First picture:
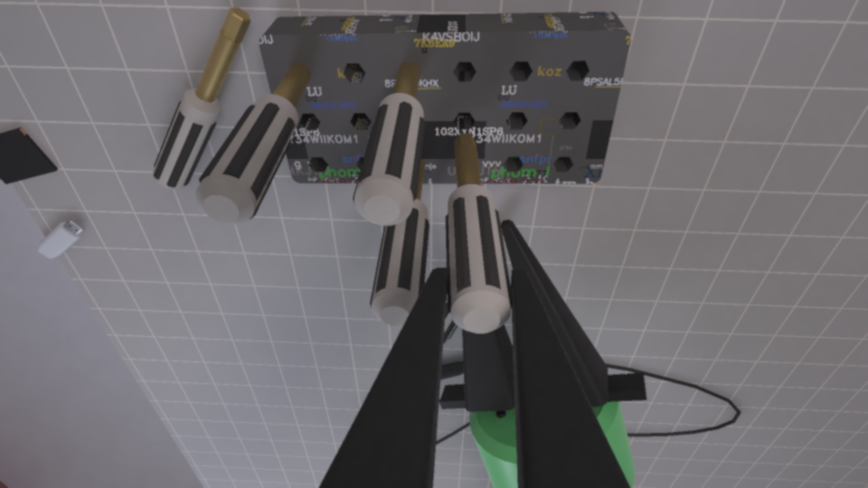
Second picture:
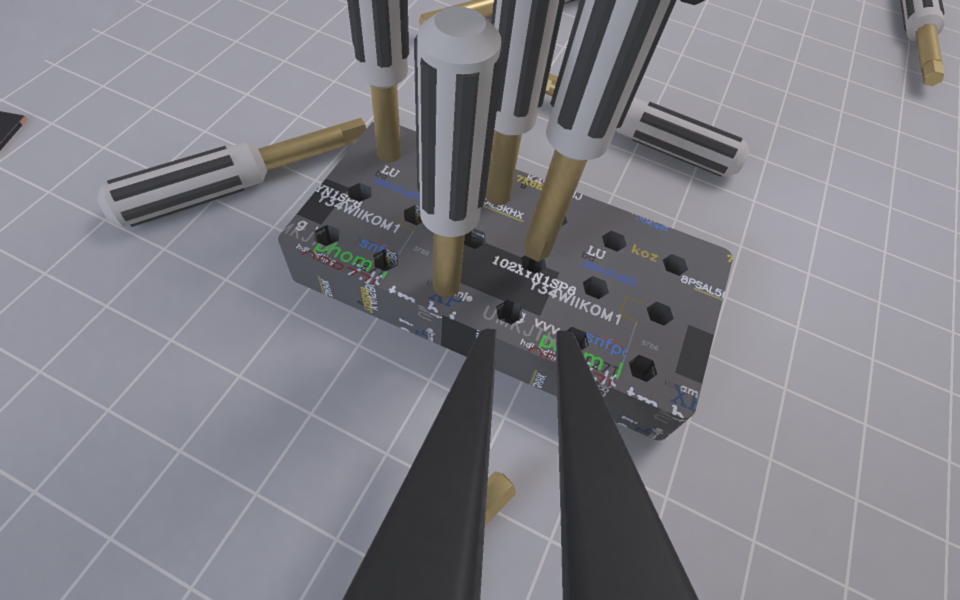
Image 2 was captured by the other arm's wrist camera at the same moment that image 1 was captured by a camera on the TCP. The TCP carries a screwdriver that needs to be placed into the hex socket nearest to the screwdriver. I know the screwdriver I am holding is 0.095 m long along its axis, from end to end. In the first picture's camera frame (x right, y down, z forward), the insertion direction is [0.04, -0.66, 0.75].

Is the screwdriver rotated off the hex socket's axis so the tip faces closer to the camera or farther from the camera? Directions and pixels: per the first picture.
farther
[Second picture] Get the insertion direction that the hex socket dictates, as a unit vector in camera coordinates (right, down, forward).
[-0.08, 0.51, 0.85]
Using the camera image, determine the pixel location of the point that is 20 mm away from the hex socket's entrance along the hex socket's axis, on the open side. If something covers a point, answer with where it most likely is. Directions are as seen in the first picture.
(464, 147)
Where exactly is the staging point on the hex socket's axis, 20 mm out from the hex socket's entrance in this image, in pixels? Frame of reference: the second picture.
(544, 222)
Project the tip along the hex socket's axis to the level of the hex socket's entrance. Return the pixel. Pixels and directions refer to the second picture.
(530, 270)
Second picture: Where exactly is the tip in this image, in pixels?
(536, 251)
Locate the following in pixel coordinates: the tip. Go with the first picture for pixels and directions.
(464, 141)
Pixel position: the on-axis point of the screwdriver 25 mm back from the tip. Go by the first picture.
(467, 174)
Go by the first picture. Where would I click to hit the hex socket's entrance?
(464, 121)
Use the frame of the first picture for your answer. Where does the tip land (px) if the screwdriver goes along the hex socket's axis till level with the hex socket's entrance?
(464, 128)
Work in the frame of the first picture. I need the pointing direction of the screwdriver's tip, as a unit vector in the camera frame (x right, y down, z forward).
[0.00, -0.62, 0.78]
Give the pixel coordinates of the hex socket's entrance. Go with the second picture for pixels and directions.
(533, 262)
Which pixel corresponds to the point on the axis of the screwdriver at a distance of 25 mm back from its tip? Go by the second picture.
(557, 193)
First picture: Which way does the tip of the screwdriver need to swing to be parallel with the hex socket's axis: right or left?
right
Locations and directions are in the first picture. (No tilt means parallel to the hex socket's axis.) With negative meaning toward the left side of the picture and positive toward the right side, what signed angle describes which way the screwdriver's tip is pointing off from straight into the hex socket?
-2°
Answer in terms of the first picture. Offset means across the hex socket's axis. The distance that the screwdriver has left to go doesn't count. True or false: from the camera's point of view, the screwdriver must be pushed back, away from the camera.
False
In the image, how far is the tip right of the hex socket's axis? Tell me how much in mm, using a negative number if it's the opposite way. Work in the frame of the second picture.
0
